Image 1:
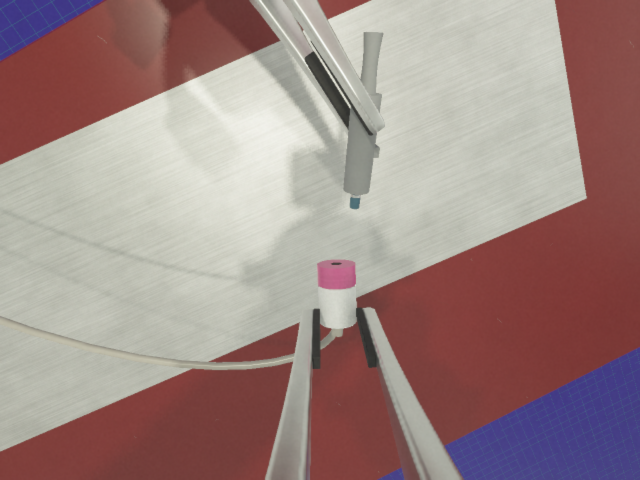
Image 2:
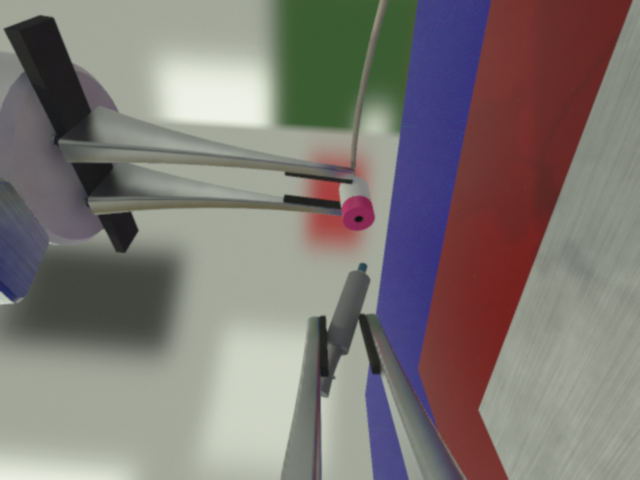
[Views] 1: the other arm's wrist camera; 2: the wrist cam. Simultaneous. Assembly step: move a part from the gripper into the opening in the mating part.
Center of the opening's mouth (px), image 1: (336, 263)
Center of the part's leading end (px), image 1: (354, 207)
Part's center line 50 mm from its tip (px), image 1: (370, 58)
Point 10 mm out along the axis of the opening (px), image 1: (335, 238)
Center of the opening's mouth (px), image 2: (358, 219)
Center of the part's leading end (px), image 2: (363, 265)
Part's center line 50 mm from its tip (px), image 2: (326, 373)
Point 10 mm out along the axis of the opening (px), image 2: (361, 234)
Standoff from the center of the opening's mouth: 22 mm
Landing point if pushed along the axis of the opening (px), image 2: (357, 231)
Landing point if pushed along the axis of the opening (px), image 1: (355, 262)
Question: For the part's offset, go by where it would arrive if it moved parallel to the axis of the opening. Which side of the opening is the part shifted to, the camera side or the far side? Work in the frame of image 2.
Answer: The far side, 8 mm.
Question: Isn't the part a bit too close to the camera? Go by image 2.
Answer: No
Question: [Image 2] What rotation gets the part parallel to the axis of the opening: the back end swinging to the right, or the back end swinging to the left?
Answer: Right
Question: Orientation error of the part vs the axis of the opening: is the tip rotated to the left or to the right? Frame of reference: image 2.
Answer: Right
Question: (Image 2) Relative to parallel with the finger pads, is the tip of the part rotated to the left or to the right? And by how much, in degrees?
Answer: Right, 21 degrees
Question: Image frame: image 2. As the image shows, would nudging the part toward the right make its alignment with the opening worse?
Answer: No
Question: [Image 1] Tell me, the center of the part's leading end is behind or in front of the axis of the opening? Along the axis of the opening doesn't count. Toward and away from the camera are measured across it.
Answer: Behind
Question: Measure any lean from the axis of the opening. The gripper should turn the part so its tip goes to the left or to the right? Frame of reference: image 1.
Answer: So the tip goes to the right.
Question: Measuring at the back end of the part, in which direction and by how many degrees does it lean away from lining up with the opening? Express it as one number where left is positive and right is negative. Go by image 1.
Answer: -6°
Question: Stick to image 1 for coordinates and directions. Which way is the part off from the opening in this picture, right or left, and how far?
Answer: Right, 8 mm
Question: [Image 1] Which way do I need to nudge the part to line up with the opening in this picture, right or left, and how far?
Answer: Left, 8 mm
